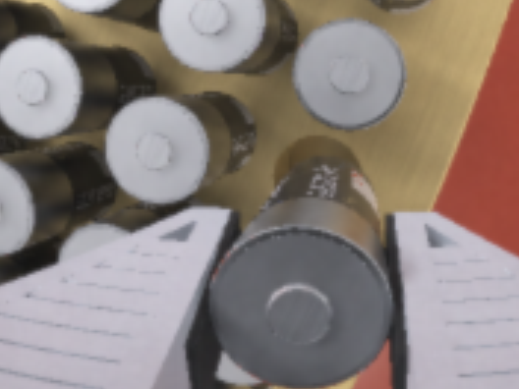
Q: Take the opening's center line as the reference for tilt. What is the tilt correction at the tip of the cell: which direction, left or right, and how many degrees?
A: Right, 3°
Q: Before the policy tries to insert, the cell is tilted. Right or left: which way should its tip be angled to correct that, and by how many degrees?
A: Right, 3 degrees
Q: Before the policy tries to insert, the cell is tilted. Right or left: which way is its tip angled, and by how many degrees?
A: Left, 3 degrees
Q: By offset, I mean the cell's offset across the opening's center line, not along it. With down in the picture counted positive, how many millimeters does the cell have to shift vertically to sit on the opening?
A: -1.5 mm
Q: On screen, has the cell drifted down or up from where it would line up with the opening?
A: Down
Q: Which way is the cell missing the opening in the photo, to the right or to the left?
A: It's missing it to the right.
